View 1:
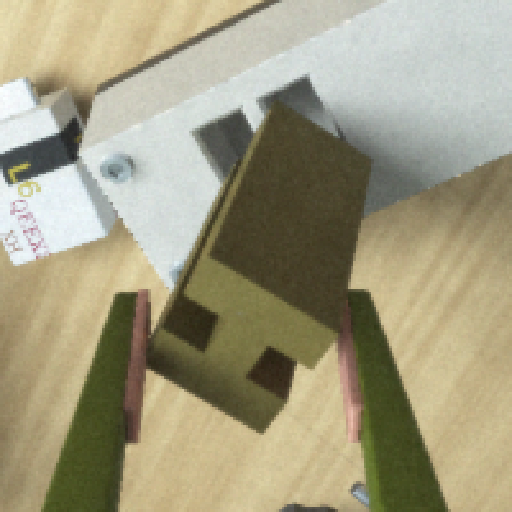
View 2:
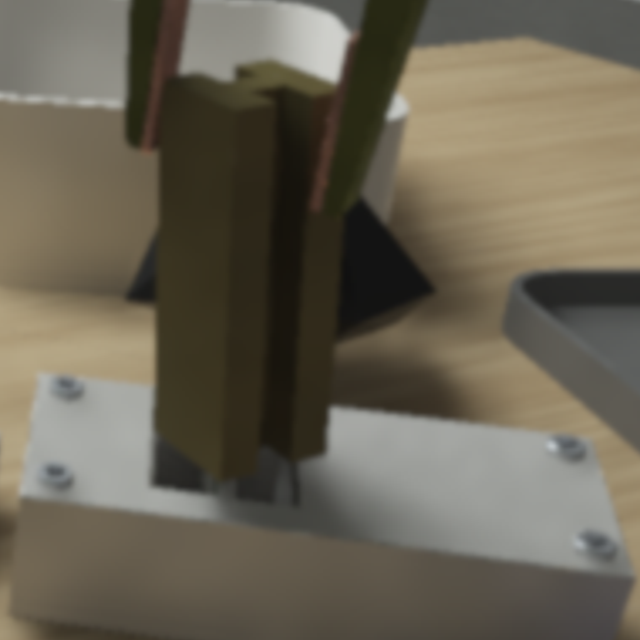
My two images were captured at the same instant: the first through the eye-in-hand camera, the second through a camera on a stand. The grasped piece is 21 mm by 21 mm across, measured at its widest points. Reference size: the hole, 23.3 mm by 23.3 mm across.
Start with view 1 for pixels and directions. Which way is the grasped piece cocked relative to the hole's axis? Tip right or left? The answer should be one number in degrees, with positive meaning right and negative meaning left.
9
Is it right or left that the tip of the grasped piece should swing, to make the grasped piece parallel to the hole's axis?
left
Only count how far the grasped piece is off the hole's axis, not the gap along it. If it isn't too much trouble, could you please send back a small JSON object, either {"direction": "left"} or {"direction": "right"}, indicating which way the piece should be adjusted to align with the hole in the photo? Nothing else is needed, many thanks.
{"direction": "left"}
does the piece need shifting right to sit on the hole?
no
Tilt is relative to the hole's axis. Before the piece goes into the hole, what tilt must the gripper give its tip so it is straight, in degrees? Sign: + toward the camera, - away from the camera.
+5°
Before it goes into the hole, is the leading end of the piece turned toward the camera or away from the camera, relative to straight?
away
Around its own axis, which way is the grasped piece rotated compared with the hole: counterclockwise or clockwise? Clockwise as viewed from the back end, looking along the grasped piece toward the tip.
counterclockwise
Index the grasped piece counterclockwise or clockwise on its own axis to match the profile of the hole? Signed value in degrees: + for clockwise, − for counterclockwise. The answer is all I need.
33
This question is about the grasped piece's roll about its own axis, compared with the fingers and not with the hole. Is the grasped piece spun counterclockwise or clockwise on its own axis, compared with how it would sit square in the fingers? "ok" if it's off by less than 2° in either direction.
clockwise
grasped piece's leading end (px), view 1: [295, 173]
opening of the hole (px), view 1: [279, 157]
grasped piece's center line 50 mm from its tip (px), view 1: [252, 301]
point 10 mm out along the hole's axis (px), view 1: [280, 181]
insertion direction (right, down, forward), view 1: [0.02, -0.58, 0.81]
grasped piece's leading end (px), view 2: [238, 442]
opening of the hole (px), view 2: [223, 452]
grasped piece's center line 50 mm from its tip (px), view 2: [250, 167]
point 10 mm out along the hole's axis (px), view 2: [231, 406]
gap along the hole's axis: 0.4 cm
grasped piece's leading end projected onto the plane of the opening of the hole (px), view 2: [234, 462]
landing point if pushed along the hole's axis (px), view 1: [294, 162]
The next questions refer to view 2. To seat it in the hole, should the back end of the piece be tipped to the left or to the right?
right
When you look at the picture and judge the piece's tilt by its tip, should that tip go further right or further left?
The tip should go further left.
